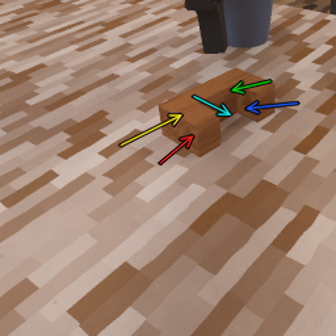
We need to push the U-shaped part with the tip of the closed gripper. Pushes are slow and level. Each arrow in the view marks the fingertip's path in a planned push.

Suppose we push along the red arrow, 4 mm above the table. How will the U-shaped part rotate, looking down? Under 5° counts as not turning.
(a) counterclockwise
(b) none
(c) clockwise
b
